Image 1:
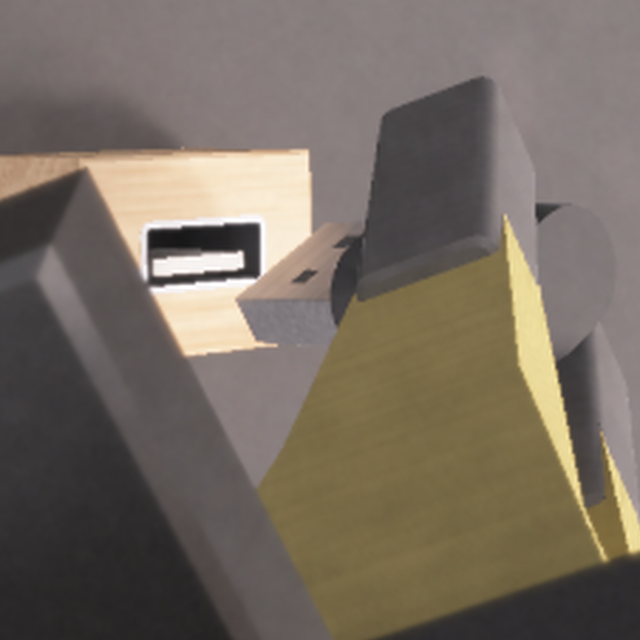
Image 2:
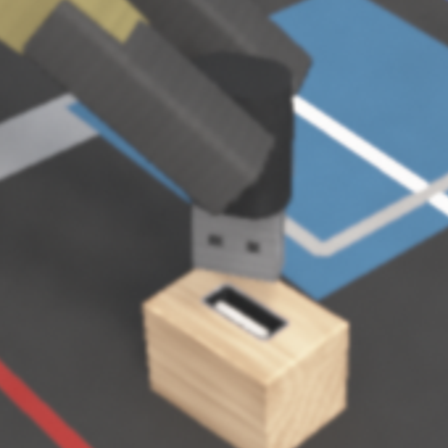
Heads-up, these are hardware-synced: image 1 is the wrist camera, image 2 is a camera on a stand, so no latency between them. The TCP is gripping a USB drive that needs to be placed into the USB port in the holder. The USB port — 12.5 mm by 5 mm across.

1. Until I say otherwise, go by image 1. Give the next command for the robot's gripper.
Swing the USB drive's rear end 2.3° toward the bottom of the picture, pivoting on its tip. Roll it 28.8° clockwise, as seen from its rear end. Move the USB drive 1.9 mm toward the top of the picture and 1.2 mm nearer to the camera. Then push it straight in.
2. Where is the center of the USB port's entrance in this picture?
[205, 253]
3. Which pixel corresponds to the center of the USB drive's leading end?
[291, 281]
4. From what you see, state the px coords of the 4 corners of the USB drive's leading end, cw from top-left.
[231, 298], [326, 220], [347, 265], [255, 344]
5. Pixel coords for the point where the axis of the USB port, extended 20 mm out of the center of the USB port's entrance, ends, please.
[363, 263]
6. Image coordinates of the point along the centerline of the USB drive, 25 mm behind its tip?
[509, 284]
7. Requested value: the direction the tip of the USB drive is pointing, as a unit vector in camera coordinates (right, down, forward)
[-0.72, 0.00, 0.69]
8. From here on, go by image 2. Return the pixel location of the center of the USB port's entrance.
[245, 311]
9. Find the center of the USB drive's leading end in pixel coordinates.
[238, 267]
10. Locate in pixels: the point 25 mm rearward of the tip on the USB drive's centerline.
[239, 109]
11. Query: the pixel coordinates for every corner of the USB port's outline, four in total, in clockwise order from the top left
[202, 300], [226, 284], [288, 323], [264, 340]
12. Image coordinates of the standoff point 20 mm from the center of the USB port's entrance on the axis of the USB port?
[242, 199]
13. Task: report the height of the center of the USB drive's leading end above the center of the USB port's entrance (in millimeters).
10.0 mm
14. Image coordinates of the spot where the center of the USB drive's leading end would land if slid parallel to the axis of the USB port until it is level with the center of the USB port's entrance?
[240, 321]
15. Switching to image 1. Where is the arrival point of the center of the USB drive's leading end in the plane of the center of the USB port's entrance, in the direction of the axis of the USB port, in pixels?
[214, 276]
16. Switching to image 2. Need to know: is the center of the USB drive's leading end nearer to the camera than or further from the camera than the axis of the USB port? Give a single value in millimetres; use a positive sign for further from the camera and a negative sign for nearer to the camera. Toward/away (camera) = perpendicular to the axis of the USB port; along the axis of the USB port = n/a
-2.1
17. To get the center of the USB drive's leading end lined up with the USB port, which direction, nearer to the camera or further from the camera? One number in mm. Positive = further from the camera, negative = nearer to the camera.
2.1
